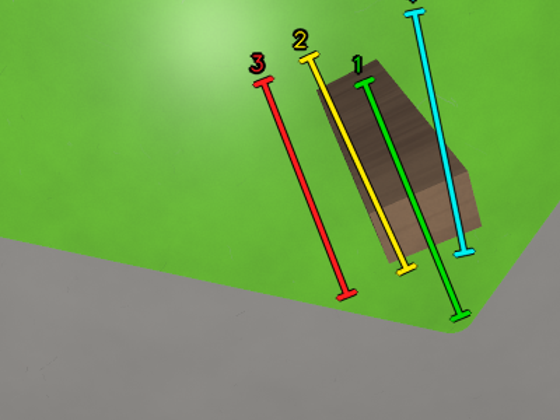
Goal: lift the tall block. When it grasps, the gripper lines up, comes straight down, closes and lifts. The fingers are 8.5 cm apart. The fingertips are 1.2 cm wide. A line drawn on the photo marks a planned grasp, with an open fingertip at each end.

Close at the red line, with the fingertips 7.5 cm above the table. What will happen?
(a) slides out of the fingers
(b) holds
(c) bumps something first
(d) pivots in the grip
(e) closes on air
e
